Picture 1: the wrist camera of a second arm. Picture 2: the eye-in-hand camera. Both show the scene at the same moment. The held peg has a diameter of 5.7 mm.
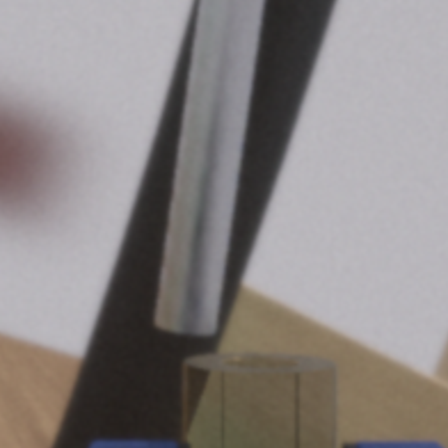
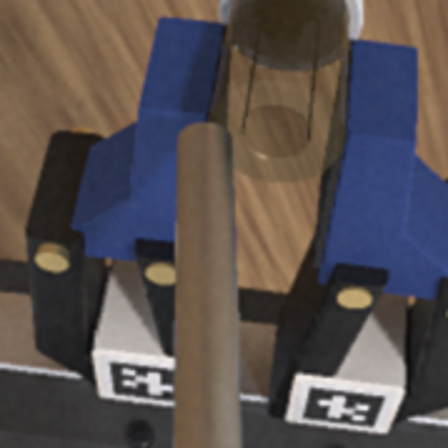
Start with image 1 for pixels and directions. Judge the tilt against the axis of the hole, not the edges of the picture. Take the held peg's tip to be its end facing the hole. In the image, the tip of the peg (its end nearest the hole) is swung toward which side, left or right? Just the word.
left
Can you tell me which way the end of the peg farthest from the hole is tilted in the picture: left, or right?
Right
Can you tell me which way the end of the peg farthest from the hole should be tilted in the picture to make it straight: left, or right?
Left
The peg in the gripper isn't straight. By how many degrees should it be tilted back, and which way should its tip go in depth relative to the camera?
4°, tip toward the camera
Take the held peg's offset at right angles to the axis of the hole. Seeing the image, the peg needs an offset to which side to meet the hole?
The right
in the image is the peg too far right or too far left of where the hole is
too far left
